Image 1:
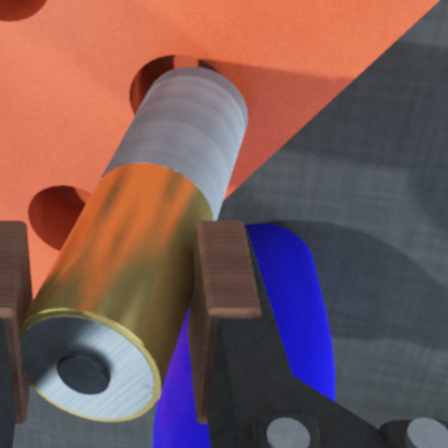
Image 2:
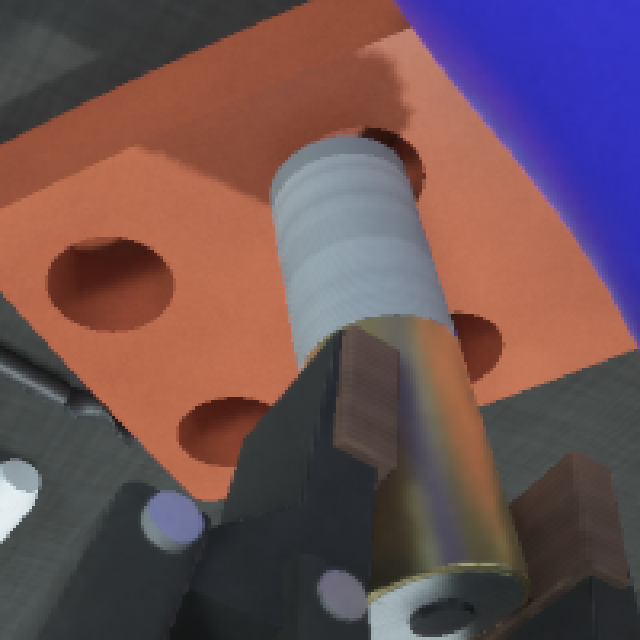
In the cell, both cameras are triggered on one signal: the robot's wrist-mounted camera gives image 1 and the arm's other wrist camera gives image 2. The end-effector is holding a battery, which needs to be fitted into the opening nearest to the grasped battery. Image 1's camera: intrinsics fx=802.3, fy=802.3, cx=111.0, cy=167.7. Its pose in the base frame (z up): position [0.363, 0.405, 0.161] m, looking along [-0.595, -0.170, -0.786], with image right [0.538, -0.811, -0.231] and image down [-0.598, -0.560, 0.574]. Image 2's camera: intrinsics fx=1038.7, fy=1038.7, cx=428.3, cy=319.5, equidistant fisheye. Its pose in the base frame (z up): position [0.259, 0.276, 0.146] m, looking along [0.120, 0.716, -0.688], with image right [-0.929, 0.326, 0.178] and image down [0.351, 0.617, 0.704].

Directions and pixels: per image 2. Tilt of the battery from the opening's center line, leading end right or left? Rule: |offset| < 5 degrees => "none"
none

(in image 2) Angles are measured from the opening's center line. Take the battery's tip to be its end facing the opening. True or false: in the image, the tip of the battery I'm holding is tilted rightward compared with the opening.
False

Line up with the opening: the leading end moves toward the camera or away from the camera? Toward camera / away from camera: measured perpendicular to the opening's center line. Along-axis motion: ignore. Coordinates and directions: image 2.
away

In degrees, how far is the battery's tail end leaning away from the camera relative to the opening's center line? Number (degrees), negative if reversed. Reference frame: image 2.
3.6

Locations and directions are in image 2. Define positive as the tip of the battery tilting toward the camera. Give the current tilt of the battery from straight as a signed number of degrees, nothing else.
3.6

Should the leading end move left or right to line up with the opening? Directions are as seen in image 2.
right
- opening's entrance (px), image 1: [180, 101]
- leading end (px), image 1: [196, 112]
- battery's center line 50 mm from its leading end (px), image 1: [127, 272]
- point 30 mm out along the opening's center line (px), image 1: [152, 187]
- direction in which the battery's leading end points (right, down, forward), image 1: [0.29, -0.54, 0.79]
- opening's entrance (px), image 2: [357, 183]
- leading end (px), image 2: [339, 189]
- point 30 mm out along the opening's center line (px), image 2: [385, 320]
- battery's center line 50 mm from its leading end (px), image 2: [404, 464]
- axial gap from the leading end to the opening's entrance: 3.7 mm
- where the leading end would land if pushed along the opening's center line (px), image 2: [336, 174]
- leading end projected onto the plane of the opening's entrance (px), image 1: [198, 103]
